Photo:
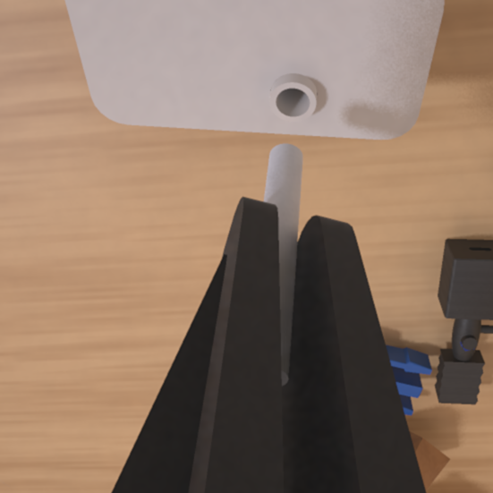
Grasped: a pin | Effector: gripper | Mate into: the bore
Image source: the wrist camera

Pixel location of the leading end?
(286, 156)

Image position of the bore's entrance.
(292, 102)

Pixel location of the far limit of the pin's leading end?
(284, 169)

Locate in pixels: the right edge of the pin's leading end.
(302, 158)

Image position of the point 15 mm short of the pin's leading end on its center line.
(280, 218)

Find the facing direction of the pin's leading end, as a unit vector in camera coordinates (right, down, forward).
[0.07, -0.74, 0.67]

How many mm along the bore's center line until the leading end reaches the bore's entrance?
15.0 mm

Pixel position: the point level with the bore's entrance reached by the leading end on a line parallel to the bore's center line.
(291, 106)

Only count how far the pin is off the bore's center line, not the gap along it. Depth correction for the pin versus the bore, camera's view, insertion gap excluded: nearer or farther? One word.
nearer

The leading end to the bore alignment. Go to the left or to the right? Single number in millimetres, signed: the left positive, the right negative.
-0.2

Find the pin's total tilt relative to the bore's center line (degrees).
0°
